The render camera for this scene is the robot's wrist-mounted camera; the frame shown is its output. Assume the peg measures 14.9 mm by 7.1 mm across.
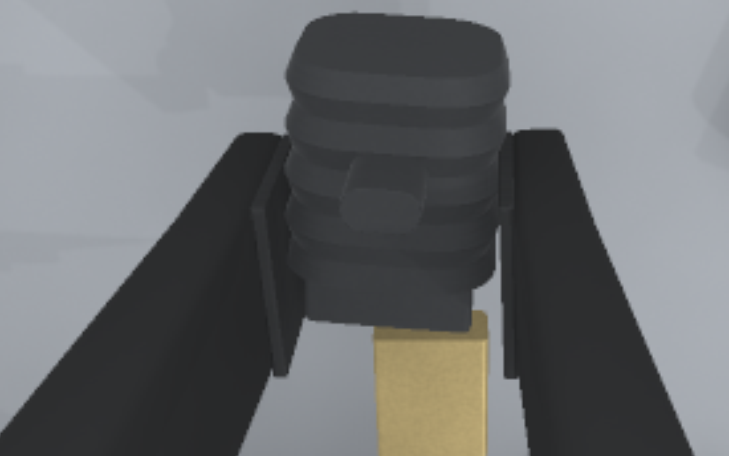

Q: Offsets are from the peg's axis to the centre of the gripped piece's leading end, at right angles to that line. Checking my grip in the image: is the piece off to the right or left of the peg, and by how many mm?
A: Left, 4.9 mm
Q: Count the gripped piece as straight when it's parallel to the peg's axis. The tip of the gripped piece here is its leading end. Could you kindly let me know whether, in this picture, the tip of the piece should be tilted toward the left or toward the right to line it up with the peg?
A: The tip should be tilted toward the right.
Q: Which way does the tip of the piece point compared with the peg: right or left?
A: Left
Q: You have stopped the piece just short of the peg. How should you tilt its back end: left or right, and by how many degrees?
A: Left, 3°
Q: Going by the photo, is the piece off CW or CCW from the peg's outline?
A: It's off 3° CW.
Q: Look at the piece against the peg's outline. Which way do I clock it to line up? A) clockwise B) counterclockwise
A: B
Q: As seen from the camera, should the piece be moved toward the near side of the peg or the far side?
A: far
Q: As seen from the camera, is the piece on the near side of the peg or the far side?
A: near
